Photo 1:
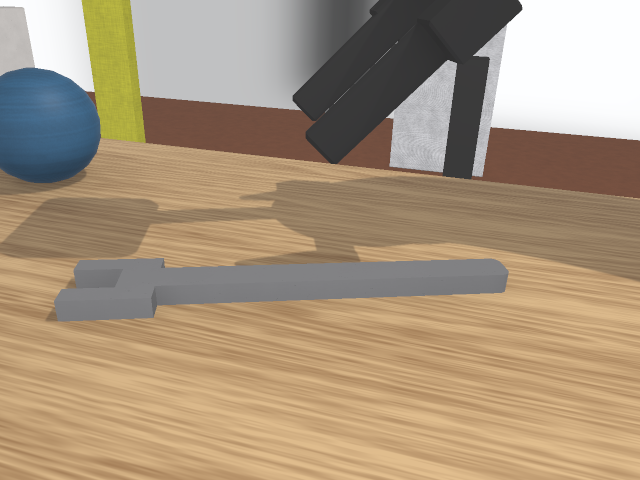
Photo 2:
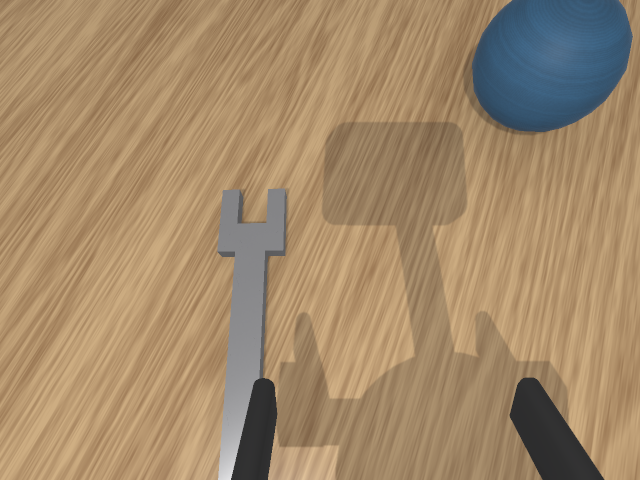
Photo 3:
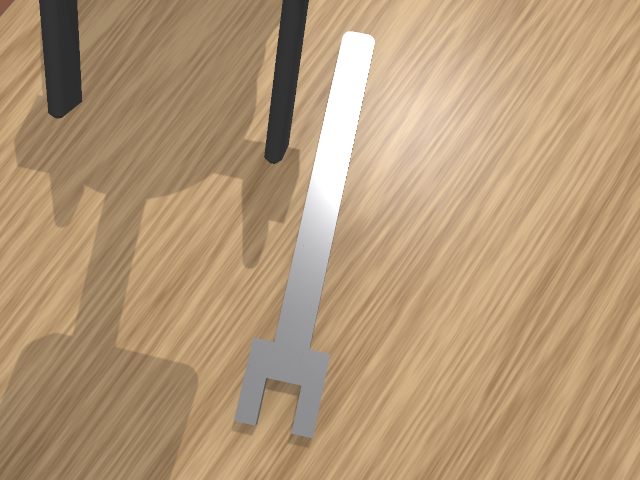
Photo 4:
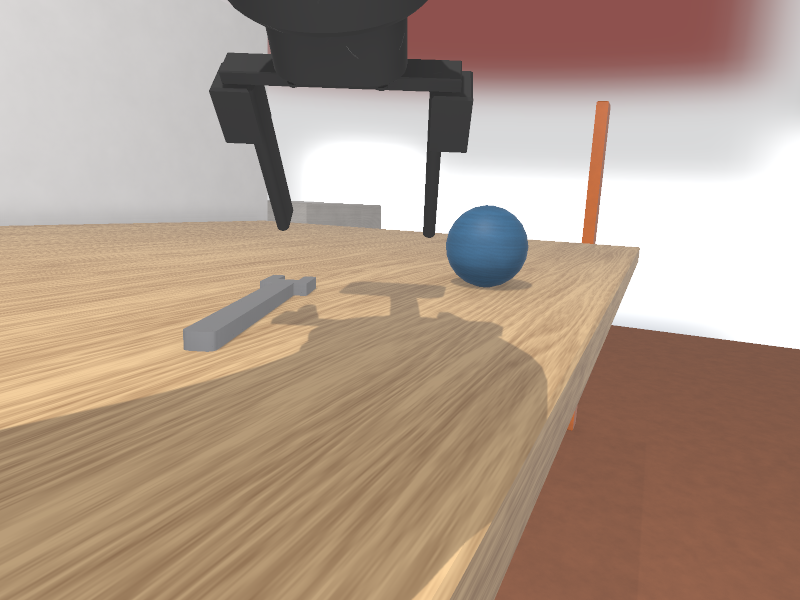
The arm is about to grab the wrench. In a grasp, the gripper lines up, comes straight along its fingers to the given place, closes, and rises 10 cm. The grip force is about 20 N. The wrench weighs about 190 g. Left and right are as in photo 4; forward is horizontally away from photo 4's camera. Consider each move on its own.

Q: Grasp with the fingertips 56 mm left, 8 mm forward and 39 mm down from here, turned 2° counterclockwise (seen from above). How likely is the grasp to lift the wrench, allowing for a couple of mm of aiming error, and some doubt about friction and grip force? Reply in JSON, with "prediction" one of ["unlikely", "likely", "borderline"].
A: {"prediction": "borderline"}

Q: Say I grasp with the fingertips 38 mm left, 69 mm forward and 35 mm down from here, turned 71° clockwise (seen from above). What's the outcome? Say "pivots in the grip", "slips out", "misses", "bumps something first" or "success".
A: misses

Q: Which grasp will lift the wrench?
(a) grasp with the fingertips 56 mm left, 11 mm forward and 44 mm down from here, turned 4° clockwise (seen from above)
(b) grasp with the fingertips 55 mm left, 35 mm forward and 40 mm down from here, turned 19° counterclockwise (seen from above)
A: (a)

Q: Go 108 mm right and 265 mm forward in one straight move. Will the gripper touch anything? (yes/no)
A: yes

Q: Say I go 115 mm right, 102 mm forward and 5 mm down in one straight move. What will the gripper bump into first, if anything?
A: Nothing

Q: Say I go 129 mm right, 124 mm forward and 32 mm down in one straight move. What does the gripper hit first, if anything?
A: The ball
